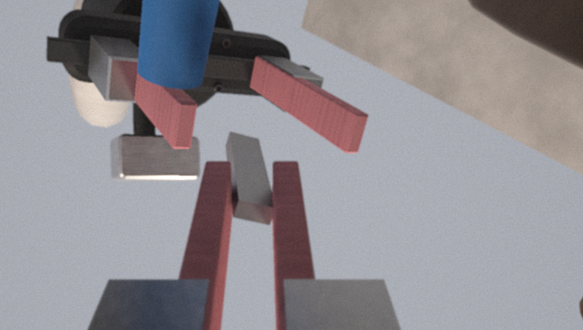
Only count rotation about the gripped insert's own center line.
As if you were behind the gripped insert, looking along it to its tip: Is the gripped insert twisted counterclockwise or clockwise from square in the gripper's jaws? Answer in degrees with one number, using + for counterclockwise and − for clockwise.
-18
